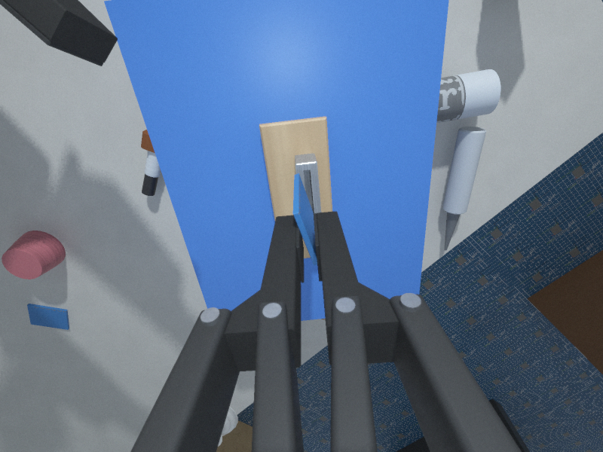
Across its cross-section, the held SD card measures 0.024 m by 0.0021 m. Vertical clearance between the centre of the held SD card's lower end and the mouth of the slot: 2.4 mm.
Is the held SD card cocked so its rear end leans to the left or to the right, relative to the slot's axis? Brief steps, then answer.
Leading end at (305, 197)
30 mm back along its center line: (306, 237)
If it were straight, that would be at (309, 231)
The difference has a component of 3.9 px to the left
At about 2.79 px/mm, that's 3.9 / 2.79 = 1.4 mm
Its rear end leans asin(1.4 / 30) = 3° that way, so its leading end points to the right
Final answer: Left
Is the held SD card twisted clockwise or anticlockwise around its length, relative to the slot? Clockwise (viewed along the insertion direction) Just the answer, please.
Anticlockwise
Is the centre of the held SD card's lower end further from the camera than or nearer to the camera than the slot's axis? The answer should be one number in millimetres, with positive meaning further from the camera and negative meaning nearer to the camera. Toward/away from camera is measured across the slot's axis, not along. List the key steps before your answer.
Leading end at (305, 197), slot at (309, 196)
Gap along the axis ≈ 2.4 mm
Pushed straight in, it lands at (305, 195)
Its miss has a component of 1.9 px nearer to the camera
Scale that way ≈ 2.06 px/mm
Offset = 1.9 / 2.06 = 0.9 mm
Final answer: -0.9
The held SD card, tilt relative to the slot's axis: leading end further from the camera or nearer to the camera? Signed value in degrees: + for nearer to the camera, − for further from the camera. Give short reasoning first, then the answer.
Leading end at (305, 197)
30 mm back along its center line: (306, 237)
If it were straight, that would be at (309, 231)
The difference has a component of 5.9 px further from the camera
At about 2.41 px/mm, that's 5.9 / 2.41 = 2.4 mm
Its rear end leans asin(2.4 / 30) = 5° that way, so its leading end points nearer to the camera
Final answer: 5
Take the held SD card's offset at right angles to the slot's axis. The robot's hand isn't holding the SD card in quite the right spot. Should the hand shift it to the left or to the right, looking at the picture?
It should shift it to the right.
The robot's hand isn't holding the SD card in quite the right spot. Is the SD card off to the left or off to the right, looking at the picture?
It's off to the left.
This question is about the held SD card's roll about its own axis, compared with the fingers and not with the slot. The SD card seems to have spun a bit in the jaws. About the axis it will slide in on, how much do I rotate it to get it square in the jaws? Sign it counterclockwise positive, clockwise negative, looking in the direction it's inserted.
-12°
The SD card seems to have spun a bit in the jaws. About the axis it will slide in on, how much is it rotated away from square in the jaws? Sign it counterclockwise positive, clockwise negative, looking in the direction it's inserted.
12°
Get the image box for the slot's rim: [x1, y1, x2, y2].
[303, 170, 315, 221]
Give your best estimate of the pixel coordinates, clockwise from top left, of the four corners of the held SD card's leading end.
(294, 174), (299, 173), (315, 218), (311, 220)
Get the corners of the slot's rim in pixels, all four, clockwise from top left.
(303, 170), (310, 170), (315, 220), (308, 221)
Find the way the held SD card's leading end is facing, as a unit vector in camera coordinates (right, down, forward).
[0.00, -0.55, 0.83]
